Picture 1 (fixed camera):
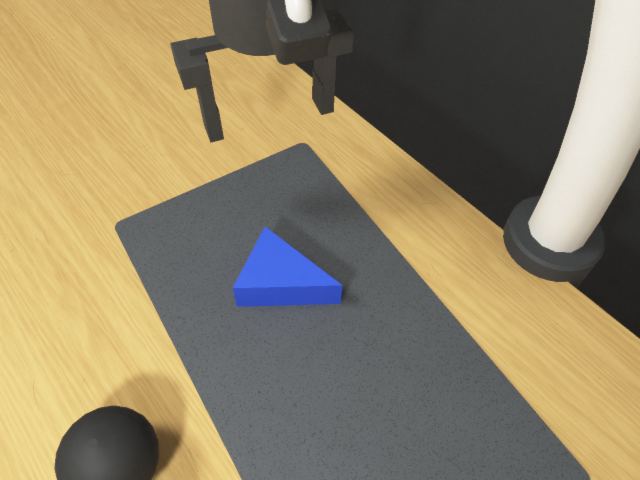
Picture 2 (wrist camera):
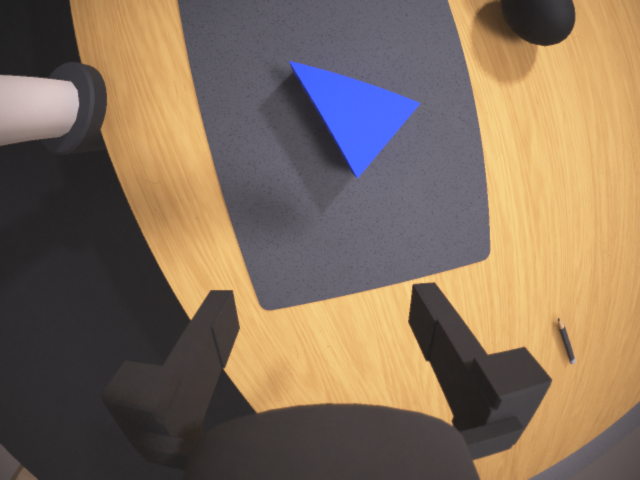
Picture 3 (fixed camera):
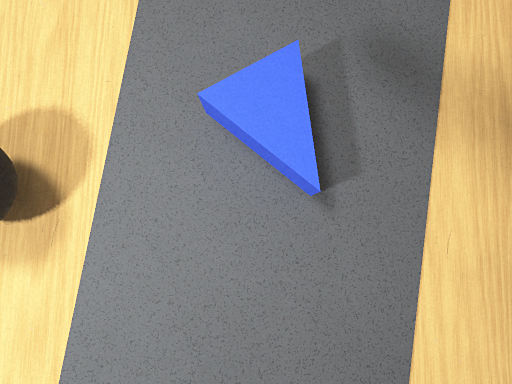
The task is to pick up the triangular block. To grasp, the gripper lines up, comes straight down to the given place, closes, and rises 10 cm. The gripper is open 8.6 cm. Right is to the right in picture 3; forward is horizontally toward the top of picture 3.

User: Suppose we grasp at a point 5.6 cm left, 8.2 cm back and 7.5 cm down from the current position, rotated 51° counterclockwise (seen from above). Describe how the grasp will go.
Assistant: The fingers miss it, and close on air.
